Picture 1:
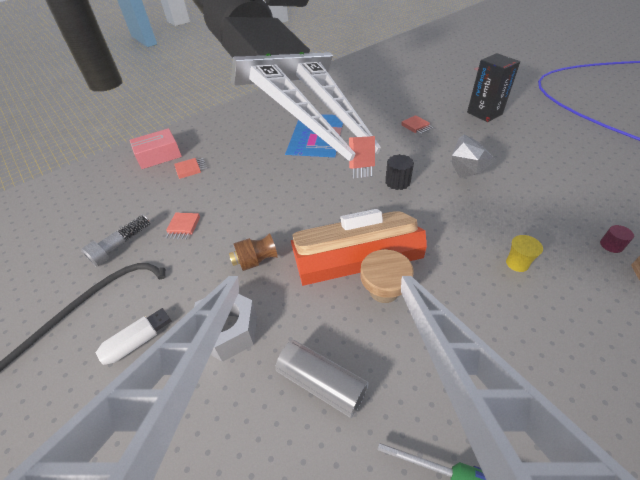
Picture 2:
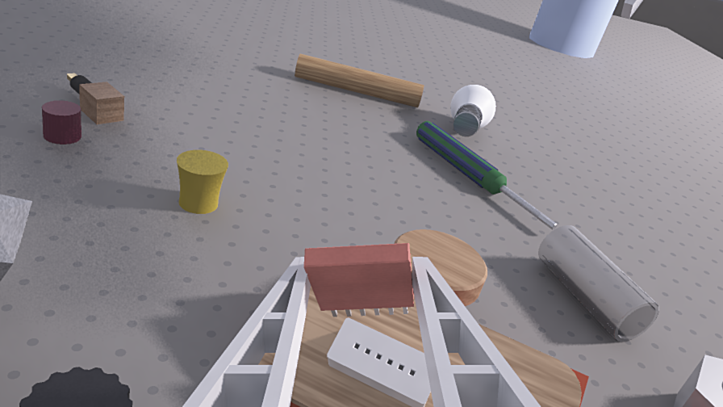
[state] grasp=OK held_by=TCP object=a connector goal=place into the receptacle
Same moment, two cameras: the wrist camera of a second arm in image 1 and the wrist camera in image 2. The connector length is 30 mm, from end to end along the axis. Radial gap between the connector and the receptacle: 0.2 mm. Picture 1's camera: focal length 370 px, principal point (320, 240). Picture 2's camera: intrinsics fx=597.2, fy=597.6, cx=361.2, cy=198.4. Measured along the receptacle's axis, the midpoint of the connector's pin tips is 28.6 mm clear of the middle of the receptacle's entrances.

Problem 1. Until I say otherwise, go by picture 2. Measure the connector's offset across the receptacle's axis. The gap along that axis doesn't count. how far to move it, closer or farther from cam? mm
closer, 2.7 mm
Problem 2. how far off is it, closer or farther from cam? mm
farther, 2.7 mm
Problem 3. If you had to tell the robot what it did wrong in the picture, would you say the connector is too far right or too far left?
I'd say it's too far left.
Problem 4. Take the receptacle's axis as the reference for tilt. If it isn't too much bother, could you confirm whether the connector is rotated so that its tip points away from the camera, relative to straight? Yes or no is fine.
No
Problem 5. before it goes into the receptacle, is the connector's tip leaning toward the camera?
yes
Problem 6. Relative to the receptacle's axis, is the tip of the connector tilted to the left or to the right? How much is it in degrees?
right, 6 degrees
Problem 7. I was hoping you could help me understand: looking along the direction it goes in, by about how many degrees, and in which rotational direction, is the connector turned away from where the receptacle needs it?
26° counterclockwise
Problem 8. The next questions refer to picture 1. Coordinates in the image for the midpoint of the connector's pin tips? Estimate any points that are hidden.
(362, 177)
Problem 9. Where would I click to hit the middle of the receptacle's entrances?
(360, 214)
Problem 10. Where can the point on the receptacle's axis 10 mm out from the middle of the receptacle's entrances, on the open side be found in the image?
(359, 201)
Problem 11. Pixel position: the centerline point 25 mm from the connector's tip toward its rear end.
(362, 143)
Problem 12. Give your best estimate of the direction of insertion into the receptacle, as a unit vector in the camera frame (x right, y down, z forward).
[0.16, 0.94, 0.29]
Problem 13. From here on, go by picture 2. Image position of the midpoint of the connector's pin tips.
(370, 313)
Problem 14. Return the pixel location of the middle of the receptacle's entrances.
(384, 359)
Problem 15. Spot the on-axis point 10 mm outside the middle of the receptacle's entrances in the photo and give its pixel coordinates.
(385, 348)
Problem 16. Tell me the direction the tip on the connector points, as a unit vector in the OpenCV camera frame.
[0.11, 0.57, 0.82]
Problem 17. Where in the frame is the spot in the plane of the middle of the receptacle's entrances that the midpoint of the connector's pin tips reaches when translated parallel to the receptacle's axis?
(369, 348)
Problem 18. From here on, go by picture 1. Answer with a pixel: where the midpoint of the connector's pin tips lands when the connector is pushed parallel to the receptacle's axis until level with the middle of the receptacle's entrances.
(367, 213)
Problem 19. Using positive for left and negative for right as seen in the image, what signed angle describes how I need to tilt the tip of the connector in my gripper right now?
-7°
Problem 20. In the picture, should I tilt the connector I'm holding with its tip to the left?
No
